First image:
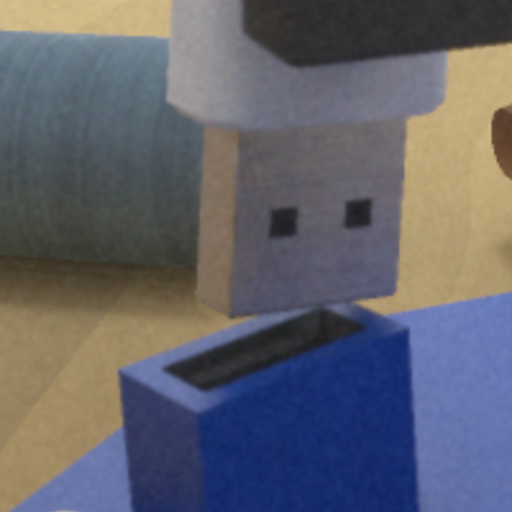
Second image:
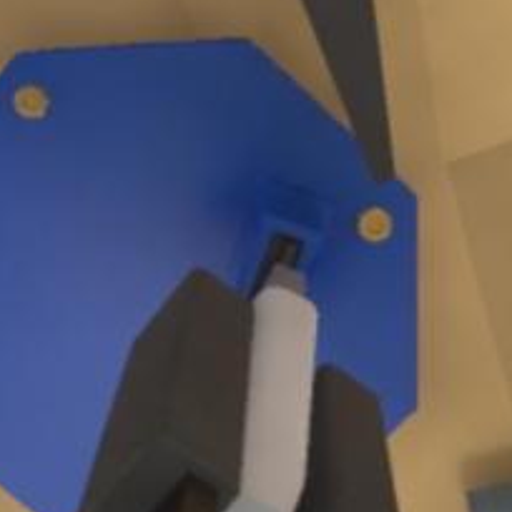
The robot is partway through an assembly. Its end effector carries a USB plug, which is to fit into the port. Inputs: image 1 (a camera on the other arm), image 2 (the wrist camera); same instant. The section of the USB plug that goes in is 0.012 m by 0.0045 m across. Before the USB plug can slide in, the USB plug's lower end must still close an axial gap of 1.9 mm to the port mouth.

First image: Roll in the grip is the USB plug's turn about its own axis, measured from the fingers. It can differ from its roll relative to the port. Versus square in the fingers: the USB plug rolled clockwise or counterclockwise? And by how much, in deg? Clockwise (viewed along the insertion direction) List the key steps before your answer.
Across its leading end, its midline runs from [211, 309] to [379, 286]
Square in the fingers, that would run from [203, 303] to [388, 291]
So it's rolled about 12° counterclockwise
Final answer: counterclockwise, 12°
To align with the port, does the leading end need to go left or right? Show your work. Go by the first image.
Leading end at [297, 297], port at [265, 347]
Gap along the axis ≈ 1.9 mm
Pushed straight in, it lands at [299, 326]
Its miss has a component of 35.4 px right
Scale that way ≈ 16.33 px/mm
Offset = 35.4 / 16.33 = 2.2 mm
Final answer: left
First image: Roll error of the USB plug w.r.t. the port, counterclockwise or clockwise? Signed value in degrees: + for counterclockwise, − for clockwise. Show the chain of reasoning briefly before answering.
Across its leading end, its midline runs from [211, 309] to [379, 286]
Matched to the port, that would run from [217, 313] to [373, 282]
So it's rolled about 7° clockwise
Final answer: -7
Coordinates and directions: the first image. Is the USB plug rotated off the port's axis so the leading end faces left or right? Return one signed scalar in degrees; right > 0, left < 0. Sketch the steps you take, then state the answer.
Leading end at [297, 297]
10 mm back along its center line: [306, 140]
If it were straight, that would be at [286, 145]
The difference has a component of 20.2 px right
At about 16.49 px/mm, that's 20.2 / 16.49 = 1.2 mm
Its rear end leans asin(1.2 / 10) = 7° that way, so its leading end points left
Final answer: -7
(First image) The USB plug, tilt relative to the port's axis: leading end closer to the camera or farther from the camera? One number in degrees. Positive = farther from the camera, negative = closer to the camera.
-5
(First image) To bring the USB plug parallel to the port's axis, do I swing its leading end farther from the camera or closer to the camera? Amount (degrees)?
farther, 5°
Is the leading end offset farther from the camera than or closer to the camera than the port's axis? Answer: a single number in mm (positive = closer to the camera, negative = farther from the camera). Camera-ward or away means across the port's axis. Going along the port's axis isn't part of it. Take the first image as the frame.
-2.7
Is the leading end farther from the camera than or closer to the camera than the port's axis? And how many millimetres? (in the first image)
farther, 2.7 mm
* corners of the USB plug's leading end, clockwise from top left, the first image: [194, 299], [360, 276], [398, 296], [229, 320]
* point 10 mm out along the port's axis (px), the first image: [253, 194]
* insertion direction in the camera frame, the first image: [0.03, 0.96, 0.29]
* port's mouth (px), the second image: [274, 275]
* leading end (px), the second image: [272, 303]
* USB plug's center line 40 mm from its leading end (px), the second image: [244, 473]
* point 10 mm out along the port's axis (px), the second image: [272, 297]
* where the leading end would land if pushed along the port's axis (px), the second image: [273, 298]
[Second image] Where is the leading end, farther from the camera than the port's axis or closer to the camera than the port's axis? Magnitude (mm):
farther, 3.4 mm
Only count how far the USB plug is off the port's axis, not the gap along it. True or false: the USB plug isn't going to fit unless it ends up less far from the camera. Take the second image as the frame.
True
